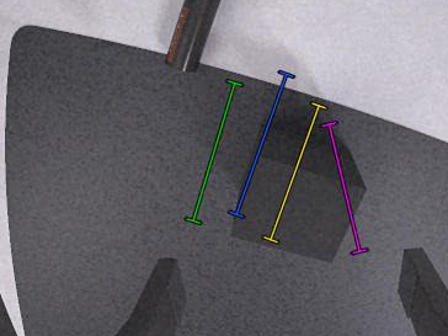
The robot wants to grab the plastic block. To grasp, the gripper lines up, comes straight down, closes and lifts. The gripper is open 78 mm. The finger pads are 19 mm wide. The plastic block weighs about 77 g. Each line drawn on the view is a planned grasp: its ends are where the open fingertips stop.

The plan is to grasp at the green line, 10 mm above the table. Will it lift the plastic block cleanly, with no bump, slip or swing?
No.
